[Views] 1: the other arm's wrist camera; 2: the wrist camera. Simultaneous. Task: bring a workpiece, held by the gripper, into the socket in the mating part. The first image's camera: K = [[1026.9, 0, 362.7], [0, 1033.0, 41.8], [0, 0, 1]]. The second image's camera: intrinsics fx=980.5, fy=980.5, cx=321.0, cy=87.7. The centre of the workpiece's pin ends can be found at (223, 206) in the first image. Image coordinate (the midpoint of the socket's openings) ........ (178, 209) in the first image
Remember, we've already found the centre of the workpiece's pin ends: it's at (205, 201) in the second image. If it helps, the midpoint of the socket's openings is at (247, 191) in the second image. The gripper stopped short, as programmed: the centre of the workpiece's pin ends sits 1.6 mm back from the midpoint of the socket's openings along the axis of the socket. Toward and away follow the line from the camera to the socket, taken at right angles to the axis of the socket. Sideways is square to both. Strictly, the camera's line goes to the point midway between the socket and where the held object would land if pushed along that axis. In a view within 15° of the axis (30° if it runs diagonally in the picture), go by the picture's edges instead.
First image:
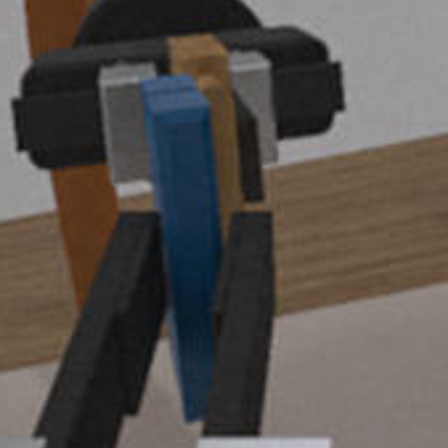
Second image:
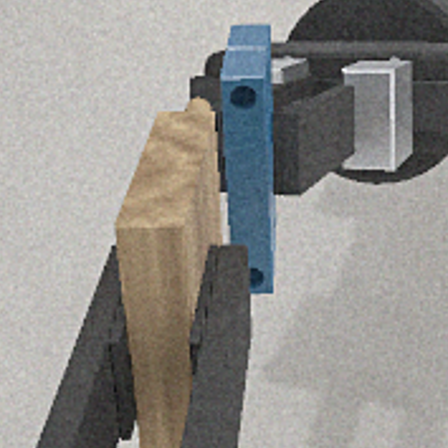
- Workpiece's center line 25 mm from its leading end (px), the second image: (188, 271)
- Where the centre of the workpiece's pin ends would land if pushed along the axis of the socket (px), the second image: (206, 197)
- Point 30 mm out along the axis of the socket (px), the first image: (165, 170)
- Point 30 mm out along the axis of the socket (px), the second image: (238, 272)
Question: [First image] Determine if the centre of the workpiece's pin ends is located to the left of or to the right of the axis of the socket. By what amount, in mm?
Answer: 8 mm right
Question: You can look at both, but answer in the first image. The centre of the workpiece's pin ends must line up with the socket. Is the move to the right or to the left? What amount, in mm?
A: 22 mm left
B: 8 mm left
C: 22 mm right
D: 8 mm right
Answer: B
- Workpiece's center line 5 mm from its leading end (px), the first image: (221, 199)
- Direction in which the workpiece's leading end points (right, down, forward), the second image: [0.01, -0.40, 0.91]
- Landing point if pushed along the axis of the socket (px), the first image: (225, 208)
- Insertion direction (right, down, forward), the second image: [-0.02, -0.38, 0.92]
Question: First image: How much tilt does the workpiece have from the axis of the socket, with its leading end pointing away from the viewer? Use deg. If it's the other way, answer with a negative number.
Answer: -2
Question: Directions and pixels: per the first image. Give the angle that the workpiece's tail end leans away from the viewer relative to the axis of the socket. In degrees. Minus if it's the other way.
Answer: 2
